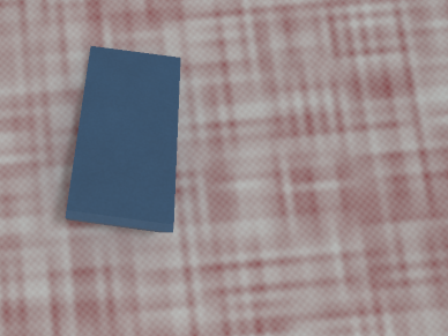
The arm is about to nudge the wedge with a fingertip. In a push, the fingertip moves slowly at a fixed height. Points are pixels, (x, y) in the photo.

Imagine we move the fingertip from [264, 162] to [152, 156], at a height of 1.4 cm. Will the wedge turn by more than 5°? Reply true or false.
false
